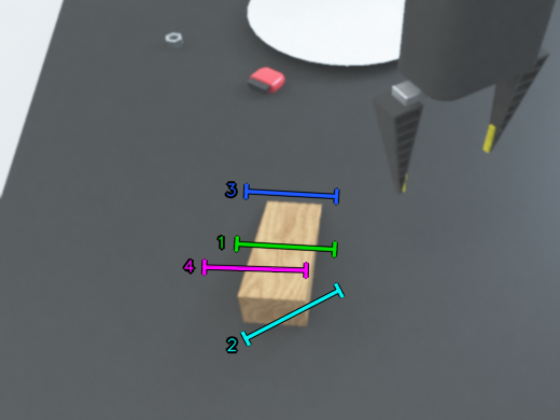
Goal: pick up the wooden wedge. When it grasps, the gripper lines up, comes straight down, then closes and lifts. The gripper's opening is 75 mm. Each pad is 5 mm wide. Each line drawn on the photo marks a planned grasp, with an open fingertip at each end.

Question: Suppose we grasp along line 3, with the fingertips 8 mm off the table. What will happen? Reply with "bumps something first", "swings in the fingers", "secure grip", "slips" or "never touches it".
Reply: never touches it
